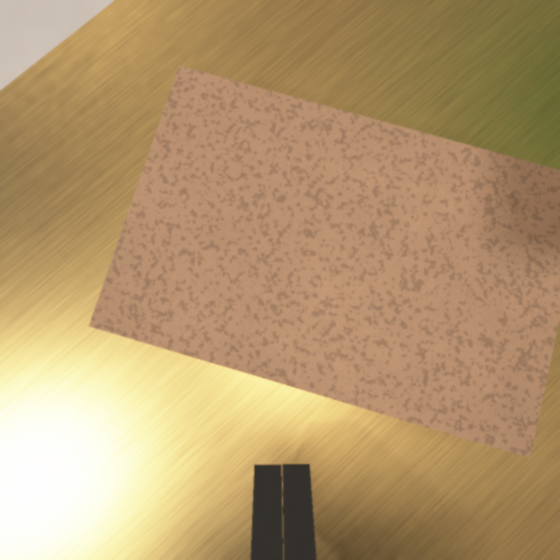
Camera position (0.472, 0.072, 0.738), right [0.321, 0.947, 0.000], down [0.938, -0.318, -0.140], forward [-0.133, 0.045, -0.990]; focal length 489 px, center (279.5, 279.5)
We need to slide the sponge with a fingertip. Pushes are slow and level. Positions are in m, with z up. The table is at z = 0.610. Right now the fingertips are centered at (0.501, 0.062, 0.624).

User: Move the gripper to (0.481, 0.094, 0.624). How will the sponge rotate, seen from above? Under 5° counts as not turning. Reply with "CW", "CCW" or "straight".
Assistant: CCW

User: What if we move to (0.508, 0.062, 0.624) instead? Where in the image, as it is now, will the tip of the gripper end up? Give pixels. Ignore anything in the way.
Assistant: (292, 520)

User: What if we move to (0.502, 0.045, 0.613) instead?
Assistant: (215, 505)
